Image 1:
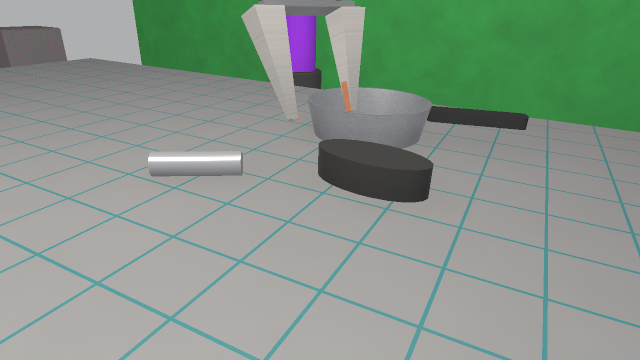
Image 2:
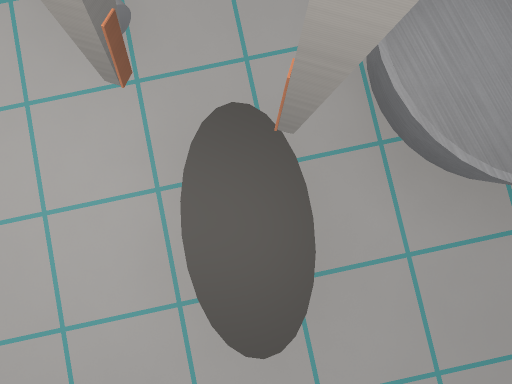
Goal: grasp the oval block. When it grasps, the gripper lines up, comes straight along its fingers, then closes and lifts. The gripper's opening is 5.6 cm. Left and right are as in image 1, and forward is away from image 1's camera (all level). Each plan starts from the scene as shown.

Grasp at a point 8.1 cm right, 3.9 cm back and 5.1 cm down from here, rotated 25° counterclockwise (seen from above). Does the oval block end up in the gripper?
Yes.

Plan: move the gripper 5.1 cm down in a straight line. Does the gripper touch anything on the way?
Yes.

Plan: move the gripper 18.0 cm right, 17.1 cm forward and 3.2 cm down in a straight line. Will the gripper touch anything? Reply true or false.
true
